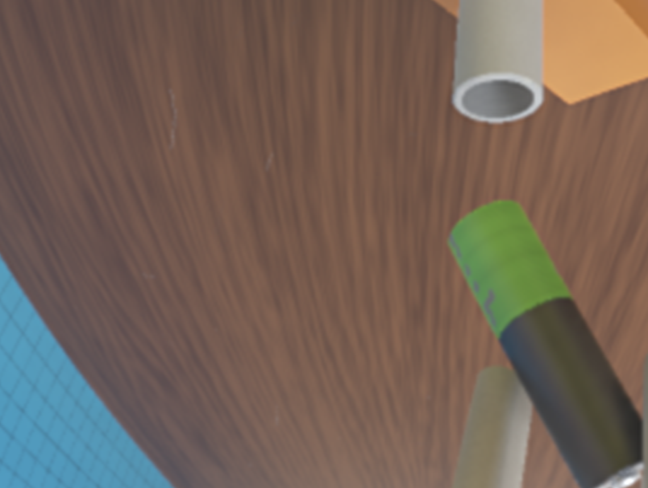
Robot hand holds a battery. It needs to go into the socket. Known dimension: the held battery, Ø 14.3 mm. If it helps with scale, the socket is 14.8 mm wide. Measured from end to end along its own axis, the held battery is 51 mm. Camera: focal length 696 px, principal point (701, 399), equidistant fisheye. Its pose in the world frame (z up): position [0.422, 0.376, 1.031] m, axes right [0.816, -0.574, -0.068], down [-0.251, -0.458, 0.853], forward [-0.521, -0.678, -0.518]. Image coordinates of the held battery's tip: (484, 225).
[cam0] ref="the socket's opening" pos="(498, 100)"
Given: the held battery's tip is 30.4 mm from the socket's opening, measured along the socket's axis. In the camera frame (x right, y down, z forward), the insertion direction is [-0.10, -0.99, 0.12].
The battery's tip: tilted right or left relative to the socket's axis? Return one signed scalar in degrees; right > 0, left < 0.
-24
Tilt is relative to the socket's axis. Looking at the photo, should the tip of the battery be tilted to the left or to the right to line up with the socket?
To the right.
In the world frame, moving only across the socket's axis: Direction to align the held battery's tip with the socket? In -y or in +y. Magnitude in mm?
-y, 5.6 mm
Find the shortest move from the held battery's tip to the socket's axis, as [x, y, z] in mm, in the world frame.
[-3.6, -5.6, -3.1]
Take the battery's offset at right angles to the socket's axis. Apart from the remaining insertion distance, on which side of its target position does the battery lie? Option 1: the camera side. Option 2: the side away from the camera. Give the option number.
1
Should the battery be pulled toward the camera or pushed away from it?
pushed
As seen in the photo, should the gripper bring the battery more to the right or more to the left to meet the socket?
It should bring it more to the right.
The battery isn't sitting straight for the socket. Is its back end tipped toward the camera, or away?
Toward
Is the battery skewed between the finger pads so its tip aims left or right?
Left
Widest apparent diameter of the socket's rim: 73 px
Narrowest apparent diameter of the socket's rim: 39 px
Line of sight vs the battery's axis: 62 deg
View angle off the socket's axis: 57 deg
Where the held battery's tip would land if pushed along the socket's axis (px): (485, 81)
